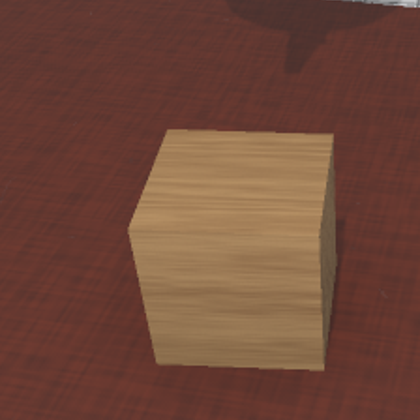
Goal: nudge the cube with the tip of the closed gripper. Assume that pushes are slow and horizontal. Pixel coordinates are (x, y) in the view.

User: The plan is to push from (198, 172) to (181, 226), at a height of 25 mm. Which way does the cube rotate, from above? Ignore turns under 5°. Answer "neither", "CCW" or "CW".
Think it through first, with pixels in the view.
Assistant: In the view, it goes mostly down.
The center of mass is at (245, 248).
The push's line passes left of the center of mass.
Pushing down, left of the center of mass, turns it counterclockwise.
Answer: CCW
